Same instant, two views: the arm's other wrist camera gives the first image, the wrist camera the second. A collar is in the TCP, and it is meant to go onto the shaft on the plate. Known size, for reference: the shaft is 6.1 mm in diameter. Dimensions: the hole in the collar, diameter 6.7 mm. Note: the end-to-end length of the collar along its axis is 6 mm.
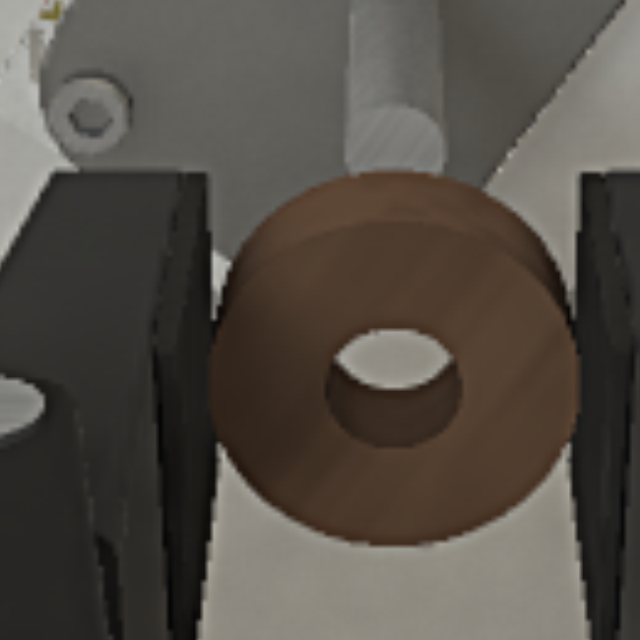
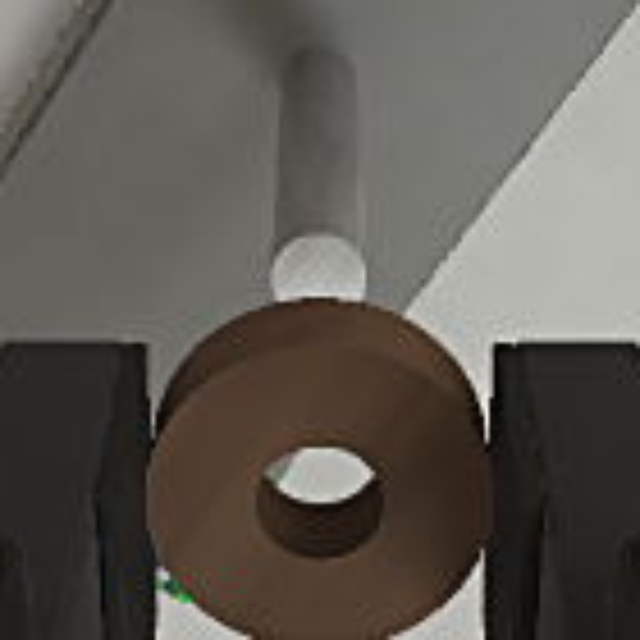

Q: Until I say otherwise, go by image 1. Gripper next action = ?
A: It's lined up and straight, so slide it straight on.
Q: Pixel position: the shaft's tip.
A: (395, 152)
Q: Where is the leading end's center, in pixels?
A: (394, 331)
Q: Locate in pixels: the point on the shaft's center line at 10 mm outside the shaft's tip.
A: (395, 224)
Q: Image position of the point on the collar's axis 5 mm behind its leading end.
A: (394, 378)
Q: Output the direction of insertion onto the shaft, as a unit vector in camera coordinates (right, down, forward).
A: [0.00, -0.49, 0.87]
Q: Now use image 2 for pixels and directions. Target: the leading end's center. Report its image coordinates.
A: (319, 448)
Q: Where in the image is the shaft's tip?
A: (318, 278)
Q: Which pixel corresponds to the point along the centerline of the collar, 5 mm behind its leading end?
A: (319, 493)
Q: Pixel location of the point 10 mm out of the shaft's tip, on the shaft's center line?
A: (318, 344)
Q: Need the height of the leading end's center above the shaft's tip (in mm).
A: 23.2 mm
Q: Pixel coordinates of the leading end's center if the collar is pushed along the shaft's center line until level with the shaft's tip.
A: (319, 281)
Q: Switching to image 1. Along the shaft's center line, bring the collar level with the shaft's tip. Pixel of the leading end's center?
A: (393, 149)
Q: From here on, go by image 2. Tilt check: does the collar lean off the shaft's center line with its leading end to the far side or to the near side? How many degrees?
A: 0°
